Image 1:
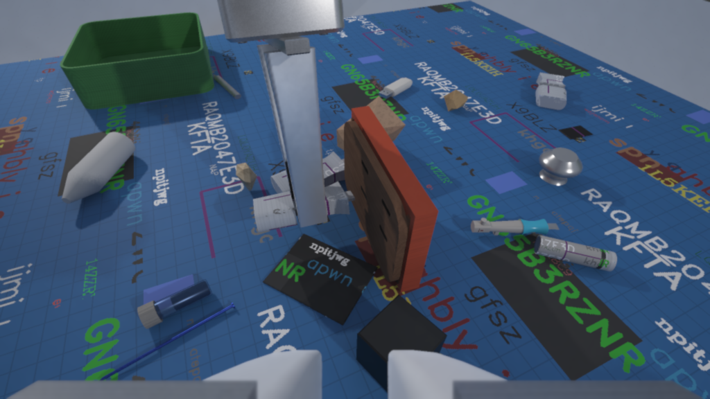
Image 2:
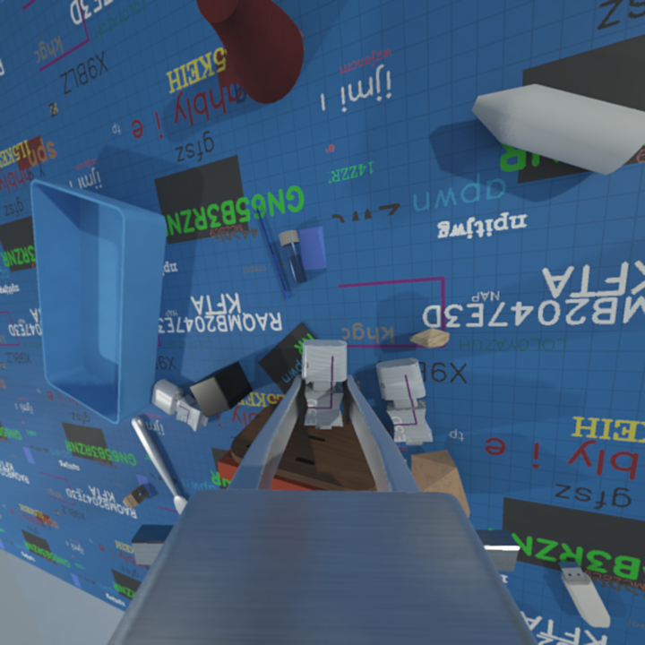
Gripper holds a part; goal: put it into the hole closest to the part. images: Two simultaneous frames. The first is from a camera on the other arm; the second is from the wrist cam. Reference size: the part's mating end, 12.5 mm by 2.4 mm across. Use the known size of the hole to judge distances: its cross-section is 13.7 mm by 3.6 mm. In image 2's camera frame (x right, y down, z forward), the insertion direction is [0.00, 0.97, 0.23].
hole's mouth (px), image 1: (363, 192)
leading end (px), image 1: (352, 195)
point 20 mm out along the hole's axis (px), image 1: (336, 198)
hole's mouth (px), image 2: (316, 438)
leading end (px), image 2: (323, 427)
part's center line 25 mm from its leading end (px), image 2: (323, 398)
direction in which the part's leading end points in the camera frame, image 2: [-0.01, 0.97, 0.23]
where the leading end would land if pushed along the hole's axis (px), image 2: (323, 435)
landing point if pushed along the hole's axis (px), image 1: (361, 193)
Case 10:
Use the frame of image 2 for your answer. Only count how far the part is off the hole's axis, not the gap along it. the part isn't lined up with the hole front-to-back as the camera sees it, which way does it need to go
forward, toward the camera
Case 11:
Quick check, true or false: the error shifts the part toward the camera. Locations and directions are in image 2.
False
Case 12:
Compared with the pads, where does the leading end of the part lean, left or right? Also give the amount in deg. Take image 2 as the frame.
0.6° left
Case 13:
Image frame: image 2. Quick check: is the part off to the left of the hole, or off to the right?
It's off to the right.
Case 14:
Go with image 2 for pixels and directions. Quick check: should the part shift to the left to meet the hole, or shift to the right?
It should shift to the left.
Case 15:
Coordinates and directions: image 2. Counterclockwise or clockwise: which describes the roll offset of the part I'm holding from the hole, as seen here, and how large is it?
Counterclockwise, 17.7°.
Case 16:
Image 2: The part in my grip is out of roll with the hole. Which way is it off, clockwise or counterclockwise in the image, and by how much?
Counterclockwise, by 17.7°.
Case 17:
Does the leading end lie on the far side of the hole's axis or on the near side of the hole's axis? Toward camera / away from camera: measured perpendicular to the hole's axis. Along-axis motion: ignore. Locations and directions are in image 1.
far side
